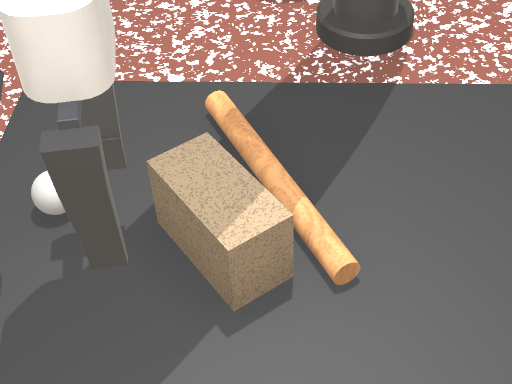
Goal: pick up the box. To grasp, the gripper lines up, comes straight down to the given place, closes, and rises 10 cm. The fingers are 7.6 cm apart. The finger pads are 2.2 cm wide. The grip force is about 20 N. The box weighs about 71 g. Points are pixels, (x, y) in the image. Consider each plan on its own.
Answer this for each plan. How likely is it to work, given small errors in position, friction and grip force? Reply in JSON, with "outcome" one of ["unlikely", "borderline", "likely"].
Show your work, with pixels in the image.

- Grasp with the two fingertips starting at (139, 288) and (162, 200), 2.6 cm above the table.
Way in: a finger hits the box at (149, 164).
Answer: {"outcome": "unlikely"}

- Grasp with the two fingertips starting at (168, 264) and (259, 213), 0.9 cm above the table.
Way in: clear.
The fingers overlap it by 5.1 cm from their tips.
Width at the pads: 4.8 cm
Once gripped, the pads press on it head-on.
Weight: about 71 g
Center of mass: (220, 218), 0.4 cm horizontally from the middle of where it's gripped
The pads can hold that.
Answer: {"outcome": "likely"}

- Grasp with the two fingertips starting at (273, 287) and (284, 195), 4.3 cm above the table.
Way in: clear.
The fingers overlap it by 1.7 cm from their tips.
They meet a corner or a slope.
That's too steep for friction to hold.
Answer: {"outcome": "unlikely"}

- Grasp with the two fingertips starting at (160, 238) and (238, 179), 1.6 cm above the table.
Way in: clear.
The fingers overlap it by 4.4 cm from their tips.
Width at the pads: 5.3 cm
Once gripped, the pads press on it about 10° from head-on.
Weight: about 71 g
Center of mass: (220, 218), 2.9 cm horizontally from the middle of where it's gripped
The pads can hold that.
Answer: {"outcome": "likely"}

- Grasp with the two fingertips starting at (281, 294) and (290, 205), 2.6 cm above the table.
Way in: clear.
The fingers overlap it by 3.5 cm from their tips.
They meet a corner or a slope.
That's too steep for friction to hold.
Answer: {"outcome": "unlikely"}

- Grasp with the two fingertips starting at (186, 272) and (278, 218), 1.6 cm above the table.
Way in: clear.
The fingers overlap it by 4.4 cm from their tips.
Width at the pads: 4.8 cm
Once gripped, the pads press on it head-on.
Weight: about 71 g
Center of mass: (220, 218), 1.4 cm horizontally from the middle of where it's gripped
The pads can hold that.
Answer: {"outcome": "likely"}

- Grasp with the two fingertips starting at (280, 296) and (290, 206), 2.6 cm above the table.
Way in: clear.
The fingers overlap it by 3.4 cm from their tips.
They meet a corner or a slope.
That's too steep for friction to hold.
Answer: {"outcome": "unlikely"}

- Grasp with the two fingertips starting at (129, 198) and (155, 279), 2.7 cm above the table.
Way in: clear.
Between the pads: nothing. They close 0.5 cm to the side of it.
Answer: {"outcome": "unlikely"}
